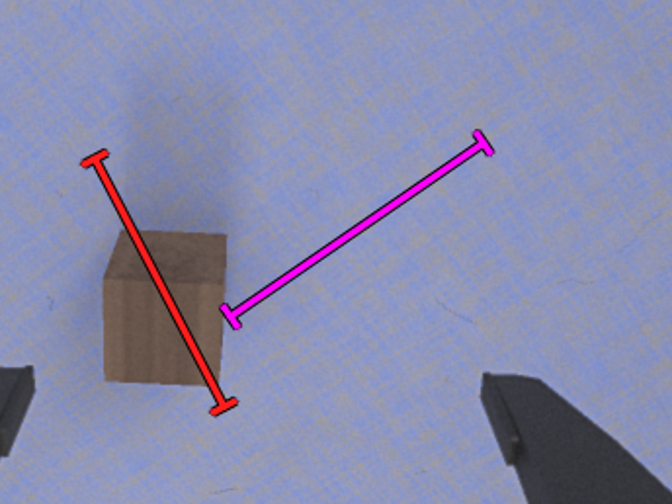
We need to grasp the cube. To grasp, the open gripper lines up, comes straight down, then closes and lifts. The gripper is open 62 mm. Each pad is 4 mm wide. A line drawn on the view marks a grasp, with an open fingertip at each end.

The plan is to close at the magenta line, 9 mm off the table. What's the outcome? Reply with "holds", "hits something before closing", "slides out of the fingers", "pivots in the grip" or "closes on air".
hits something before closing
